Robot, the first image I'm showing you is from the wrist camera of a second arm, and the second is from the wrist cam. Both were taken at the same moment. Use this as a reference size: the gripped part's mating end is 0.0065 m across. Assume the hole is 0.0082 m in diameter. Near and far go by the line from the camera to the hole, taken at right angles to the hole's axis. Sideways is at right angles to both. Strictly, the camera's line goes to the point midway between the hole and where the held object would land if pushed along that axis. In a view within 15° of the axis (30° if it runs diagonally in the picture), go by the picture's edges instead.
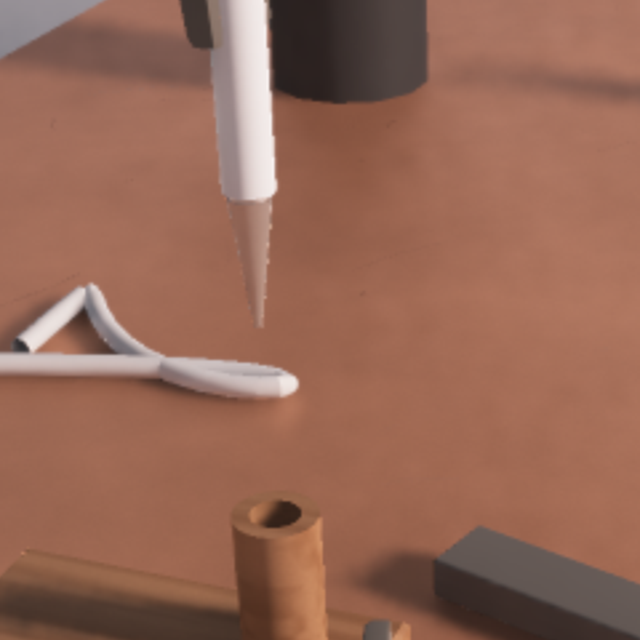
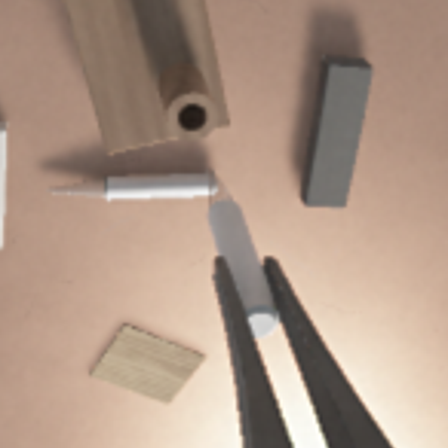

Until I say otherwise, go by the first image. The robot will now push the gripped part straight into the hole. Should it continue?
Yes. It's lined up and straight, so guide it straight in.
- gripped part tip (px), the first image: (258, 325)
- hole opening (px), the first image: (275, 514)
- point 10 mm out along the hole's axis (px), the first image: (271, 458)
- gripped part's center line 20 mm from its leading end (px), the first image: (248, 193)
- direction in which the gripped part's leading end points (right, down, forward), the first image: [0.00, 0.82, 0.58]
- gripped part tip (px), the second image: (210, 169)
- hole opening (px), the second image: (192, 117)
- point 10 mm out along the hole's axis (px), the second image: (197, 132)
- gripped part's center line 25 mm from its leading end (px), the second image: (228, 225)
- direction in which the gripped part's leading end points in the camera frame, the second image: [0.00, -0.55, 0.83]
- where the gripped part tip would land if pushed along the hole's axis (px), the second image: (192, 115)
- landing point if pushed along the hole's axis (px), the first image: (272, 513)
